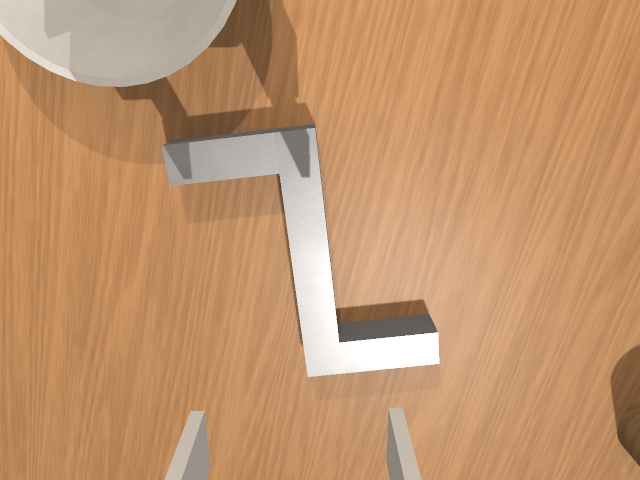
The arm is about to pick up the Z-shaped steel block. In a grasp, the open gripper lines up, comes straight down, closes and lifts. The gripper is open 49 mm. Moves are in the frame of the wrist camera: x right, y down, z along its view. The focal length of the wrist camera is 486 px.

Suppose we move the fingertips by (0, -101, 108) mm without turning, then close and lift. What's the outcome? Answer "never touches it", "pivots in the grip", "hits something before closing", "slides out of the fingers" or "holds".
hits something before closing

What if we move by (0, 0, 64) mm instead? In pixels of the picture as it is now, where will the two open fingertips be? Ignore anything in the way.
(244, 372) and (365, 370)

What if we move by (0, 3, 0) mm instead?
(208, 448) and (386, 445)

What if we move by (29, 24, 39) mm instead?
(316, 458) and (454, 456)
